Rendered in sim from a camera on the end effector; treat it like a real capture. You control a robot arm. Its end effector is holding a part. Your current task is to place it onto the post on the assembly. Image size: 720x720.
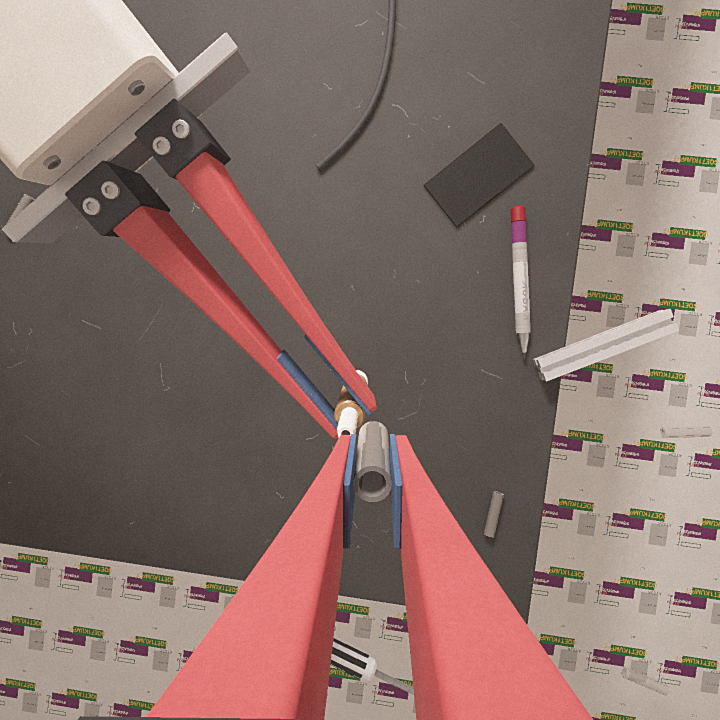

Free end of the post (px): (345, 434)
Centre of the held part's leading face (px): (373, 435)
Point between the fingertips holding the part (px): (372, 458)
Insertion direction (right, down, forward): [0.01, -0.14, 0.99]
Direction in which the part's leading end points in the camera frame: [0.01, -0.16, 0.99]
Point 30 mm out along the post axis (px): (339, 466)
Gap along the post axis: 0.9 mm
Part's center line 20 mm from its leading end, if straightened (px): (373, 455)
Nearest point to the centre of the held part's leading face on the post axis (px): (345, 435)
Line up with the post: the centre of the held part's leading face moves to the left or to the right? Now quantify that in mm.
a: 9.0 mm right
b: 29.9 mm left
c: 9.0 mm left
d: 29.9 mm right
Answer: c
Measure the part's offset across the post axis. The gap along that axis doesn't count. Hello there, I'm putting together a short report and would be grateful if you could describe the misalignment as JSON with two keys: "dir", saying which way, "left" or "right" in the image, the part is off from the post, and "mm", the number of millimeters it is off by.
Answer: {"dir": "right", "mm": 9.0}
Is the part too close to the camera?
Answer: Yes.
